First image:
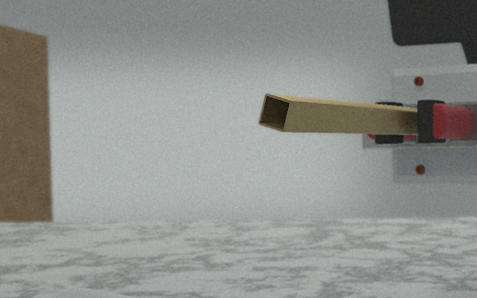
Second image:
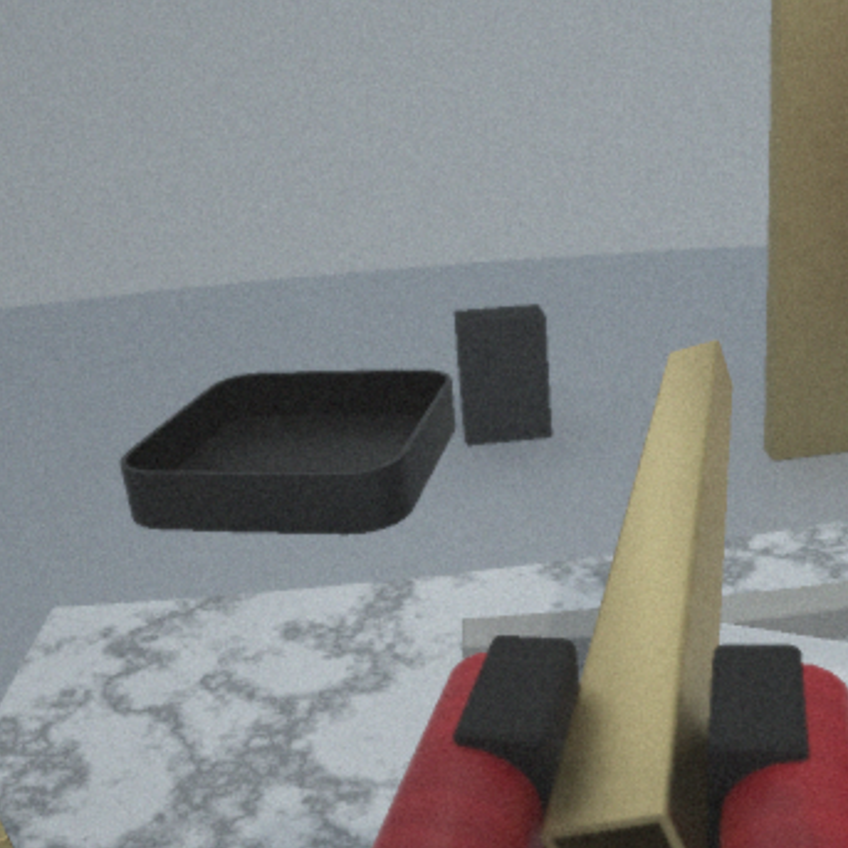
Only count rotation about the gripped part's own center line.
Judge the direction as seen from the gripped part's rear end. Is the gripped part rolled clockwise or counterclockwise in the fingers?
counterclockwise
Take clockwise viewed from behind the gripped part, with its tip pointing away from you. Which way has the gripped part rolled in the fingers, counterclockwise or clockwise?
counterclockwise
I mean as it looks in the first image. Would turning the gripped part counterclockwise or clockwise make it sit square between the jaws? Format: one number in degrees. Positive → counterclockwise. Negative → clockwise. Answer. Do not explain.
17
